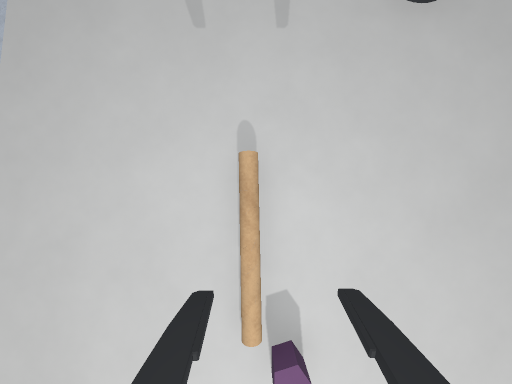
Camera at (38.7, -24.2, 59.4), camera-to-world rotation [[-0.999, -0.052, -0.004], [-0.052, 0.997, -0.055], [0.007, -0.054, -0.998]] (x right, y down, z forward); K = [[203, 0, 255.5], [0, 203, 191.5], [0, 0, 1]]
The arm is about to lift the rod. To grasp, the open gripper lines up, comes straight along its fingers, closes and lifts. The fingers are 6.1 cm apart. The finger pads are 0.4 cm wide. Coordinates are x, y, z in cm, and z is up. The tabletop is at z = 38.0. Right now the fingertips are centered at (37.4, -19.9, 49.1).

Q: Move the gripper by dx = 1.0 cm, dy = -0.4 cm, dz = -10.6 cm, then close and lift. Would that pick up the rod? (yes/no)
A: yes

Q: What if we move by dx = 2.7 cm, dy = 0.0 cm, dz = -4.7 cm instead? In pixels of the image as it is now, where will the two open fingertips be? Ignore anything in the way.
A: (189, 262) and (273, 261)

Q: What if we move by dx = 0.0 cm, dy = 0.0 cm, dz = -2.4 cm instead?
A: (221, 275) and (321, 274)
